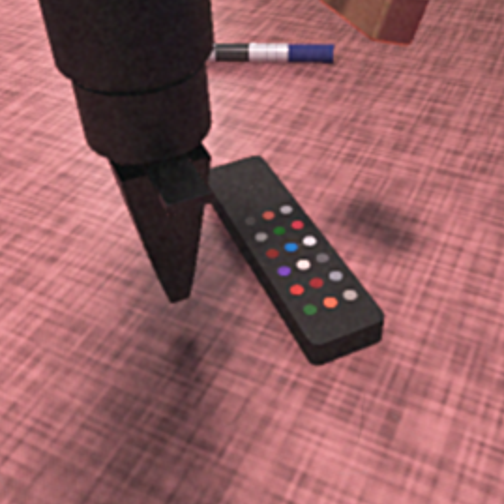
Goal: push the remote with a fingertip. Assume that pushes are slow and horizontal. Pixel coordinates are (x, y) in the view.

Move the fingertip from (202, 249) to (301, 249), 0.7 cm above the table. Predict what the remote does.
It slides along with almost no turn.

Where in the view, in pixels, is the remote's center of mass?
(282, 246)
